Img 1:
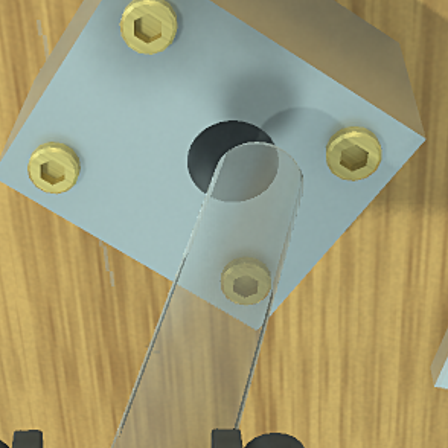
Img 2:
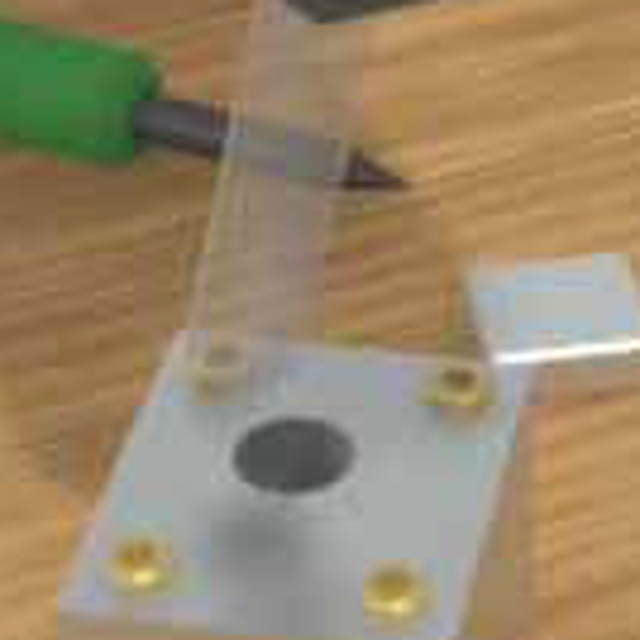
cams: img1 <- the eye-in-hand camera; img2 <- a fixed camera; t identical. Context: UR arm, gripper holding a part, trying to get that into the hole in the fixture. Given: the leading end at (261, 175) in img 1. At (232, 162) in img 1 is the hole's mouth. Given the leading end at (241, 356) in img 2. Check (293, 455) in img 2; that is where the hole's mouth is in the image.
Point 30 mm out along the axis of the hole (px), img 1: (224, 314)
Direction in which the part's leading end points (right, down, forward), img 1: [0.29, -0.64, 0.71]
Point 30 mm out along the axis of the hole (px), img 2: (277, 147)
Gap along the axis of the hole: 8.9 mm
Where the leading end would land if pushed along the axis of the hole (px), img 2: (246, 443)
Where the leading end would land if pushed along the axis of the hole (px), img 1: (261, 138)

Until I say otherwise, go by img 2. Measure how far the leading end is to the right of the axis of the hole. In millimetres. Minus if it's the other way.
-3.8

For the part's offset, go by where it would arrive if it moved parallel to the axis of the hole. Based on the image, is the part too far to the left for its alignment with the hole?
Yes

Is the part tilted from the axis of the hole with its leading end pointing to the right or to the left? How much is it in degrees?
12 degrees left

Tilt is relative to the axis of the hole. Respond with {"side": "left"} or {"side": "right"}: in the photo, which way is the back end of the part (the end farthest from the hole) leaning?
{"side": "right"}

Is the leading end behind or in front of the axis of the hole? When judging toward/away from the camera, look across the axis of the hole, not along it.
Behind

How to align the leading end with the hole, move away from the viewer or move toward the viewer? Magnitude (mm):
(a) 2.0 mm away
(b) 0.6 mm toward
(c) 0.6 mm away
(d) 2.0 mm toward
d

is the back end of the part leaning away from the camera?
no

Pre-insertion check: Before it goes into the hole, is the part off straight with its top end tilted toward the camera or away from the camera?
Its top end is tilted 7° toward the camera.
